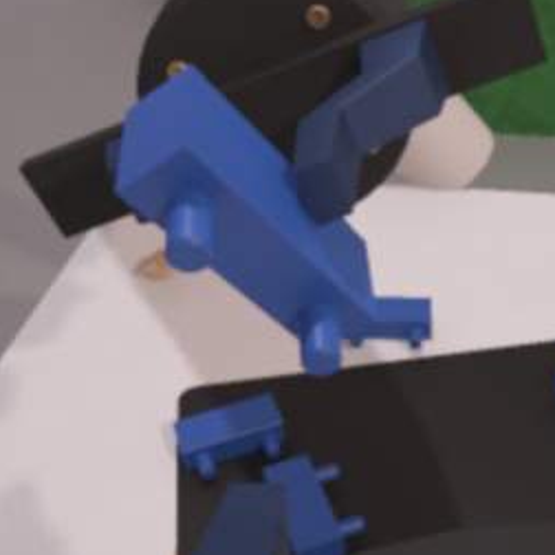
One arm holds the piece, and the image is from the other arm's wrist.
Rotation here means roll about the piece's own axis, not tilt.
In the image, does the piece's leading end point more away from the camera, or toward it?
toward

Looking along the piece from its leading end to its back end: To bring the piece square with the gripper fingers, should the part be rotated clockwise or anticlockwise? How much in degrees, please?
clockwise, 14°
